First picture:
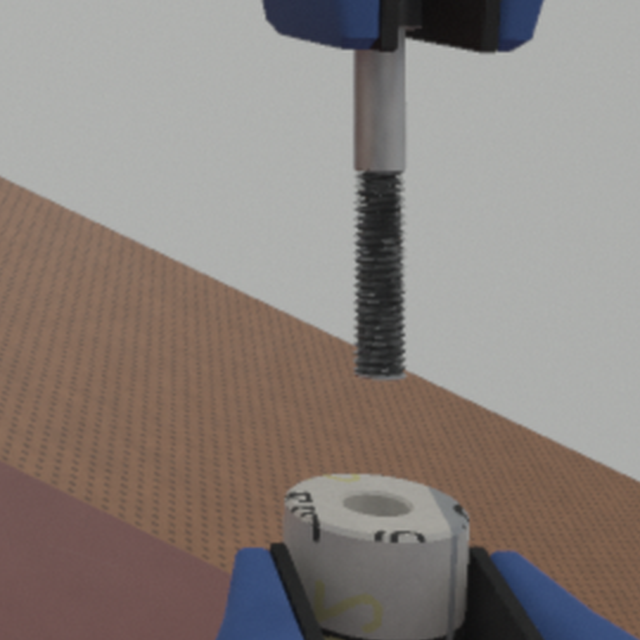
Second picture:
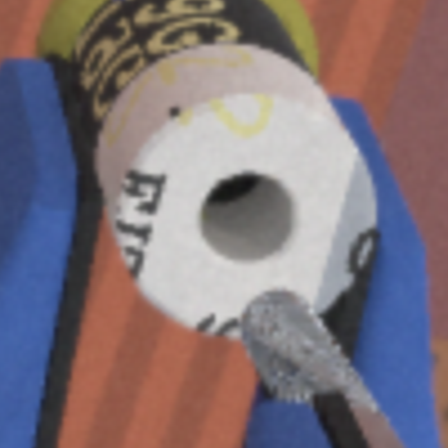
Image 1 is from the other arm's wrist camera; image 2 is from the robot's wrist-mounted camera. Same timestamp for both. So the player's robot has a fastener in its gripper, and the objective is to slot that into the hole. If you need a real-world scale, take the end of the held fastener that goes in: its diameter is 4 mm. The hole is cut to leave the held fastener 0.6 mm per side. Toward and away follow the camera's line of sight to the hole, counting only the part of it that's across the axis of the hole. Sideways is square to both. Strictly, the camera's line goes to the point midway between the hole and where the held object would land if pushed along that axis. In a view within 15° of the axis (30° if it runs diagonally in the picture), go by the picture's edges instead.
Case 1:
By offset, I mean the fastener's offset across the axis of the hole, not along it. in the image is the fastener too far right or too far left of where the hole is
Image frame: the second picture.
too far left

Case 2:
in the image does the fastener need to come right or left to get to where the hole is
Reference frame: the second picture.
right

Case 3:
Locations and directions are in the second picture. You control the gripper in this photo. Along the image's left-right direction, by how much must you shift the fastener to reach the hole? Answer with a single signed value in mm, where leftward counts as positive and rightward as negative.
-1.0 mm

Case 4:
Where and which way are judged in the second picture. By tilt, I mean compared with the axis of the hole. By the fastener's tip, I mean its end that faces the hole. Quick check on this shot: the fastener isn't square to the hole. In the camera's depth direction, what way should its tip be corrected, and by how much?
Toward the camera, 6.1°

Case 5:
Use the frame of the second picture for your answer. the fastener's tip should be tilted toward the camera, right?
yes

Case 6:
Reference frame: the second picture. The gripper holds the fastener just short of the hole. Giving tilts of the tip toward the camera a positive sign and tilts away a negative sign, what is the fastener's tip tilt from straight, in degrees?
-6.1°

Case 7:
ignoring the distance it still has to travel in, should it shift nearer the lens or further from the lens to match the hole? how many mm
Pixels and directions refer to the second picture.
nearer the lens, 0.7 mm

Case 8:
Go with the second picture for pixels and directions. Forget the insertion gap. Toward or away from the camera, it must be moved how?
Toward the camera

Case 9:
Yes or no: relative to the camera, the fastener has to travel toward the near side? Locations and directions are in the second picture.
Yes

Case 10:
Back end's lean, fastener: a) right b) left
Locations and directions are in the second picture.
a

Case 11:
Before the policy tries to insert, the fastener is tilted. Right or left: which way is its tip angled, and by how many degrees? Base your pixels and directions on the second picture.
Left, 3.0 degrees

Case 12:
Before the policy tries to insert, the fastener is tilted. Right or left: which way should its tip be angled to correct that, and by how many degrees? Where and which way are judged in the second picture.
Right, 3.0 degrees
